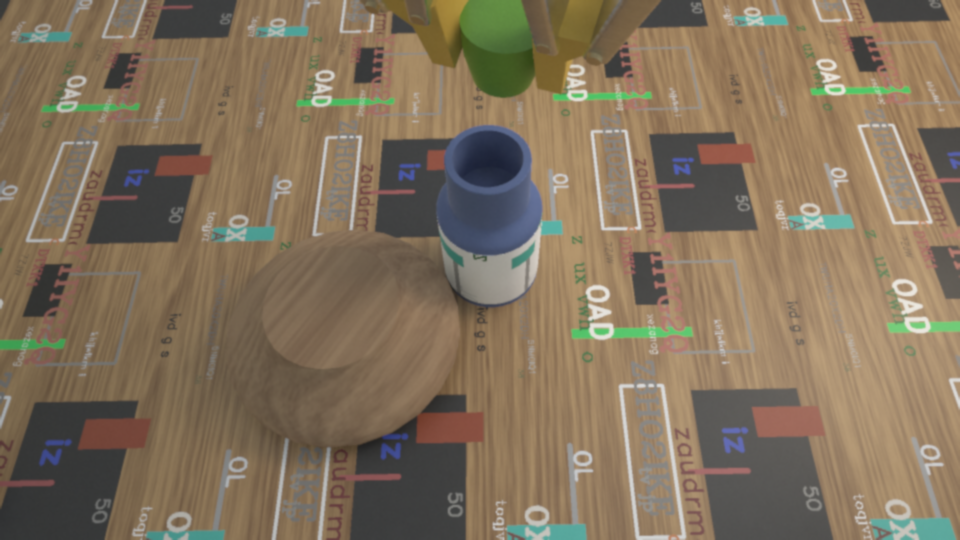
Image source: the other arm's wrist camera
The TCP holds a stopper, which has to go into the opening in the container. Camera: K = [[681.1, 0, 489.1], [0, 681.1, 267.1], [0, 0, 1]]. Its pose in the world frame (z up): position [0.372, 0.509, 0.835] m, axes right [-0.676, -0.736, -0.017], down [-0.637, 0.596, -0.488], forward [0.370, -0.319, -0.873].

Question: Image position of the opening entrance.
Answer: (487, 158)
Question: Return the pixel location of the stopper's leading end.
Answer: (502, 74)
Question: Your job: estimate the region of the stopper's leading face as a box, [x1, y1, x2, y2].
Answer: [472, 52, 533, 97]
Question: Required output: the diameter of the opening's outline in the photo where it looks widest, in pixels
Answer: 71 px
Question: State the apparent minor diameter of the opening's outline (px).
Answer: 57 px
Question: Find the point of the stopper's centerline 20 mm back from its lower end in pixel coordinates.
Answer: (504, 31)
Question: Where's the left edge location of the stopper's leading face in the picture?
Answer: (472, 74)
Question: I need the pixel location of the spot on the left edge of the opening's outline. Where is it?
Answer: (452, 158)
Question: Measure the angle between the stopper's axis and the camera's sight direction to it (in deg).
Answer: 44.4°
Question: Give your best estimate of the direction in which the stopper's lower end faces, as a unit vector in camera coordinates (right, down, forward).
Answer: [-0.02, 0.48, 0.88]
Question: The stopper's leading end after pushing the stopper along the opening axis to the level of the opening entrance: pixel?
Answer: (502, 146)
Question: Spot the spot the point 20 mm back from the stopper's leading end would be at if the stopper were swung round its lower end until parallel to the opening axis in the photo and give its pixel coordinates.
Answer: (502, 31)
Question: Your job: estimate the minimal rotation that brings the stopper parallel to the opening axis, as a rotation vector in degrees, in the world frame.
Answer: [-1, 2, 0]
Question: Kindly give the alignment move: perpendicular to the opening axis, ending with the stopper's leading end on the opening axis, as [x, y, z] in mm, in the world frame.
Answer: [-0.1, 8.5, 0.0]
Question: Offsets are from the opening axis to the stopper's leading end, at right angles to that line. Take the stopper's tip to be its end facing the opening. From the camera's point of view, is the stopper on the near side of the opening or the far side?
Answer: The far side.
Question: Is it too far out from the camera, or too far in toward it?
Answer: Too far out from the camera, 6 mm.
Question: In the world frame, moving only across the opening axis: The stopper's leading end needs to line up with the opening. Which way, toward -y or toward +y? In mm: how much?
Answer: +y, 9 mm
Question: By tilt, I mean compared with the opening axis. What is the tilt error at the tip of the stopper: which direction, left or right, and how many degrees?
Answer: Left, 2.1°
